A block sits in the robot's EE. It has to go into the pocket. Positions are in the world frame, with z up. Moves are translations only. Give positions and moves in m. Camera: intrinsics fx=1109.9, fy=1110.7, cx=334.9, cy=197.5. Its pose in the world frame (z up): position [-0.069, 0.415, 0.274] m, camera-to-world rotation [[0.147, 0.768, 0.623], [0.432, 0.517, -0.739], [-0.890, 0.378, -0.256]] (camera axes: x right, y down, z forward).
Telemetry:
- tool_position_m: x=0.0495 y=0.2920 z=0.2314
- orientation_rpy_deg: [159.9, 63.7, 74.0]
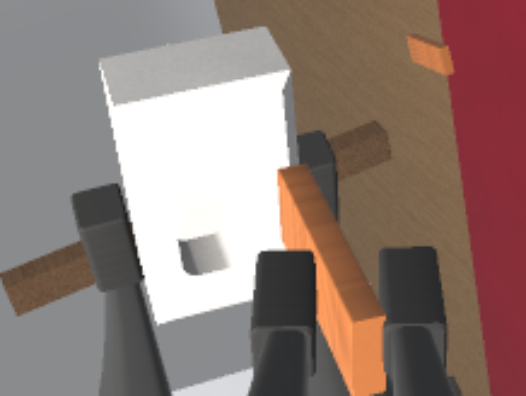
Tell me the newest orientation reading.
[159.9, 63.7, 74.0]
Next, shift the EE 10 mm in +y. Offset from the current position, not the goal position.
x=0.0000 y=0.0100 z=0.0000
